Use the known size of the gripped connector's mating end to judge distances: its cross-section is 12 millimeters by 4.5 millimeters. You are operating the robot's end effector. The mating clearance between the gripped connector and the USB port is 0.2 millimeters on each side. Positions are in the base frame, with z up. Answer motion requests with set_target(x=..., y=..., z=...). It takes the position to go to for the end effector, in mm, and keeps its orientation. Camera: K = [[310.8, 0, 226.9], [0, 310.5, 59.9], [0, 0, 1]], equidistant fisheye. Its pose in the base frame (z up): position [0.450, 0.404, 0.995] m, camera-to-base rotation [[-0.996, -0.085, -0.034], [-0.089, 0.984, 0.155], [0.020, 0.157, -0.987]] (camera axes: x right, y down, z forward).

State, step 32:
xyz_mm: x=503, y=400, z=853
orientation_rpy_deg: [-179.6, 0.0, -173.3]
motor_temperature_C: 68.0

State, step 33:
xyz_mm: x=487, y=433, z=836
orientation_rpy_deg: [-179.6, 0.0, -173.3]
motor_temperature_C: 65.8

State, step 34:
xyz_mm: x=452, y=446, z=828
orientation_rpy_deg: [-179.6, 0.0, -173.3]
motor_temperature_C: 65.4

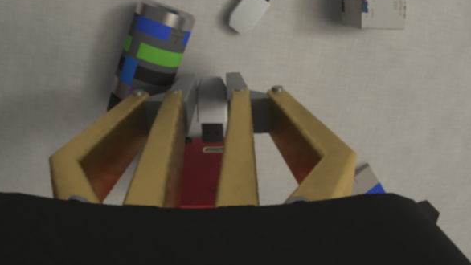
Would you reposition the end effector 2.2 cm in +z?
set_target(x=452, y=446, z=850)

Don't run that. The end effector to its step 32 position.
set_target(x=503, y=400, z=853)
